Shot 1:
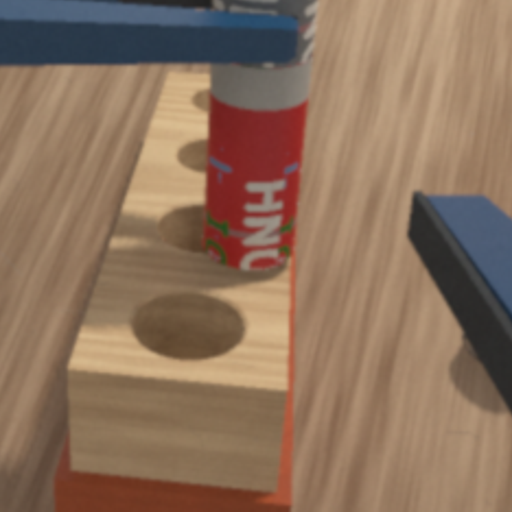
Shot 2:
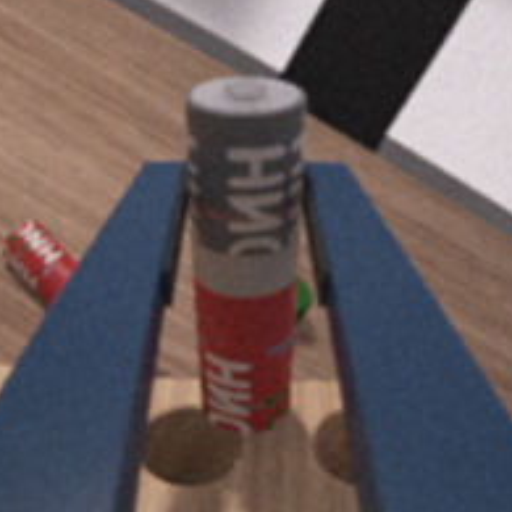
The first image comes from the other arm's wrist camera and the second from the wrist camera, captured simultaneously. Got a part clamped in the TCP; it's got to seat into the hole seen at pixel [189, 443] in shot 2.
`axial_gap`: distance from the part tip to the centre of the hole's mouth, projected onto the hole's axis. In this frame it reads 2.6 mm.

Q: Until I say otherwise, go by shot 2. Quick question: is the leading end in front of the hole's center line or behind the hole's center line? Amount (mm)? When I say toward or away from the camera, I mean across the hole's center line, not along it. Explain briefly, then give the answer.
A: Shot 2: leading end at (246, 402), hole at (189, 443)
Shot 1: leading end at (247, 246), hole at (205, 226)
Let g be the gap along the axis, d the offset away from shot 2's camera, and s the offset to the right in shot 2
s ≈ 11.8 mm
In shot 2 it looks 7.4 mm out along the axis: 0.64 g + 0.77 d - 0.06 s = 7.4
In shot 1 it looks -3.8 mm out along the axis: 0.86 g + 0.01 d - 0.51 s = -3.8
Solving: g = 2.5 mm, d = 8.5 mm
Answer: Behind, 8.5 mm
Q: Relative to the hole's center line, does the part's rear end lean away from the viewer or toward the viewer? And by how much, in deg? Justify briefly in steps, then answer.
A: If it were straight, the part would be seen about 43° from end-on
It's seen about 43° from end-on
Its rear end leans 43 - 43 = 0°
Answer: 0 degrees
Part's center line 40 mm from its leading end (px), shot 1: (261, 60)
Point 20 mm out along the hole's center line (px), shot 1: (209, 141)
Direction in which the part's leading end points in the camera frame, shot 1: [-0.02, 0.88, 0.48]
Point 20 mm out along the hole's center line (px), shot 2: (182, 371)
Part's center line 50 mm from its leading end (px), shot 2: (245, 182)
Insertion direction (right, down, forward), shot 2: [-0.02, 0.91, 0.40]
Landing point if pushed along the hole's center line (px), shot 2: (246, 410)
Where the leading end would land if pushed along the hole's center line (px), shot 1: (247, 257)
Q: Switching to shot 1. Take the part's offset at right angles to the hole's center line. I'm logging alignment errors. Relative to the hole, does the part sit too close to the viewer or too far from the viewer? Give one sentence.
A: It sits too close to the viewer.
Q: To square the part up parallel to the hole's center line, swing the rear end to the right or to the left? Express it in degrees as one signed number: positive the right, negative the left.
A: 0
